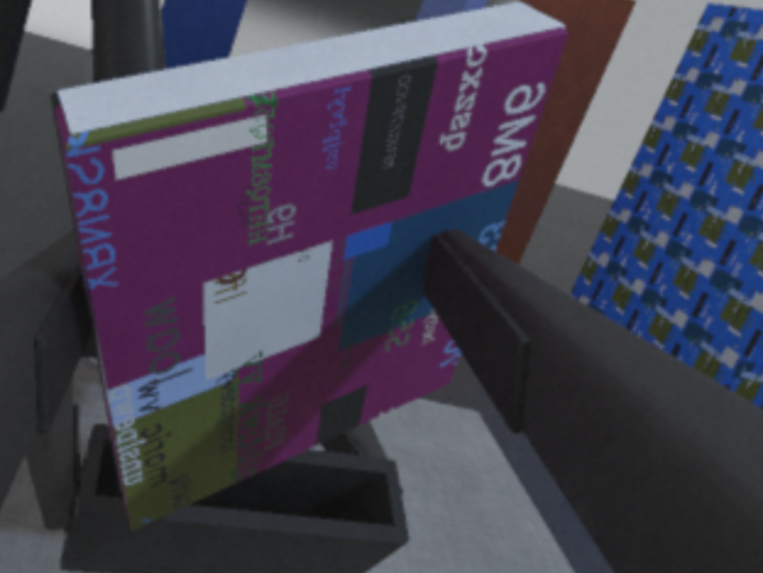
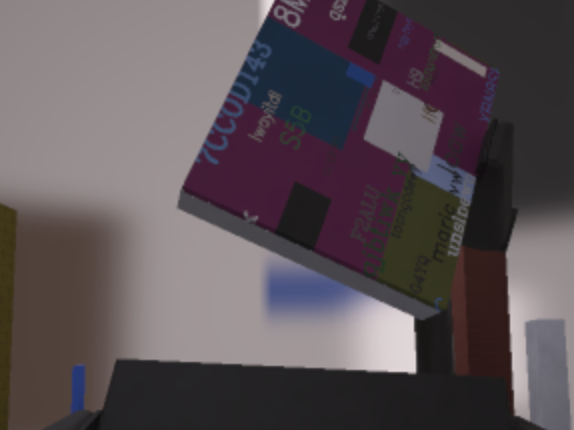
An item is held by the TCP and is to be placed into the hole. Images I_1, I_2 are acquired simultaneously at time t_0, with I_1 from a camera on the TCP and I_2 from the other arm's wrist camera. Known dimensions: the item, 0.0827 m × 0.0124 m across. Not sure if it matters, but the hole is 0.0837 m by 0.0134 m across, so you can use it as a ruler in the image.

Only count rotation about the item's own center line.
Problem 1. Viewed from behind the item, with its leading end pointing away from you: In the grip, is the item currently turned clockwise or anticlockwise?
Anticlockwise
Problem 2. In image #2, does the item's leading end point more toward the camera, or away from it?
Toward
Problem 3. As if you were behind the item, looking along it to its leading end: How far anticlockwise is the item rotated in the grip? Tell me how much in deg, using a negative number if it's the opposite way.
+23
